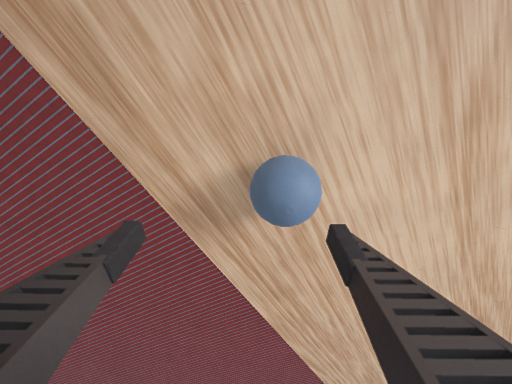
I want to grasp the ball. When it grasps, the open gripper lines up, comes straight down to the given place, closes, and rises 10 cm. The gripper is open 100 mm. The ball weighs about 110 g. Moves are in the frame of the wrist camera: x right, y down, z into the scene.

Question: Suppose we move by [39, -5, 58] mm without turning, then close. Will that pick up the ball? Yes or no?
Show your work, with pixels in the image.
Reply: Open fingertips: [230, 211] and [350, 213]
Their height above the table: 76 mm
Way in: clear.
Between the pads: nothing. They close 4 mm short of it.
Answer: No

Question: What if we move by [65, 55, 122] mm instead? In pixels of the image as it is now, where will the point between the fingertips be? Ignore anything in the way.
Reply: [302, 258]
